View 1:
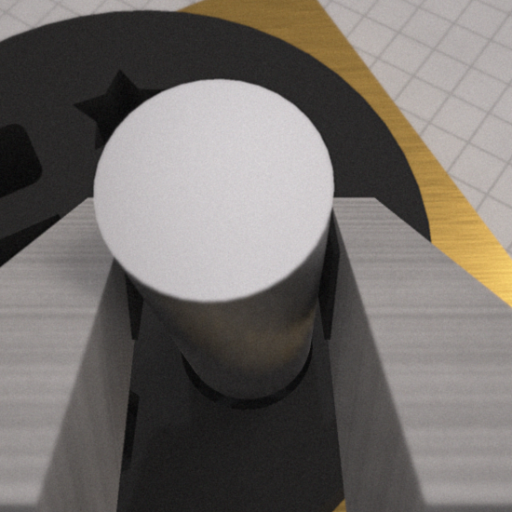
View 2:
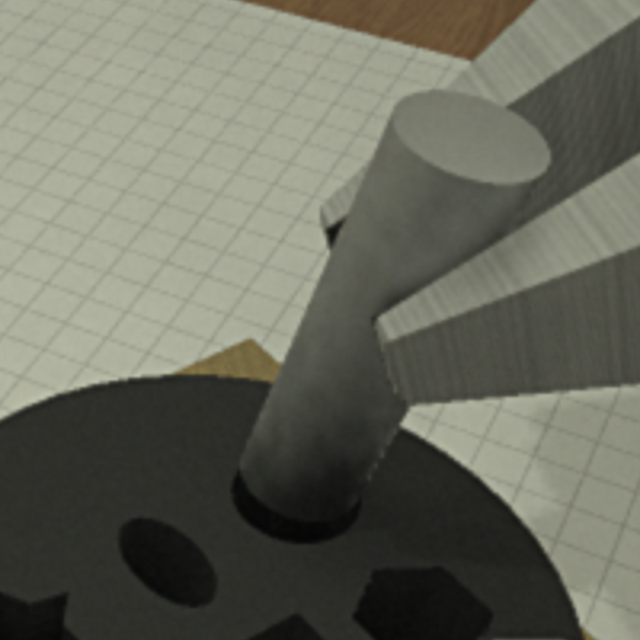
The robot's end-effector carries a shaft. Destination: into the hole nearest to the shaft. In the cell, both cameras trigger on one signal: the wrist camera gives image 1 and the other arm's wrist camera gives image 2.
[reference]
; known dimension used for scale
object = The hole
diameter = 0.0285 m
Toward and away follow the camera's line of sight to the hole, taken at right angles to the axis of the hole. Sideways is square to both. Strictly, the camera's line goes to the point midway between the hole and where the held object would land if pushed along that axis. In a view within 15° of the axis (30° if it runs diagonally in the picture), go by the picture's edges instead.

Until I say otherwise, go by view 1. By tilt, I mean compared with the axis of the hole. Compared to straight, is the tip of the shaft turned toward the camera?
No

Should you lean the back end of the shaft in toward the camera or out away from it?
away
